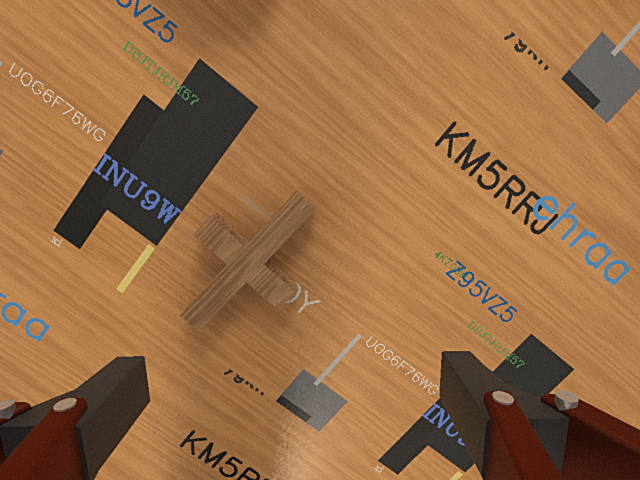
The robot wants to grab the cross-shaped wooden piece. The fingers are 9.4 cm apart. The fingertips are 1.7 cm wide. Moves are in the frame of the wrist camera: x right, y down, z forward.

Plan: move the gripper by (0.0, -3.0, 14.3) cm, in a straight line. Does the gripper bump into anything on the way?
Yes
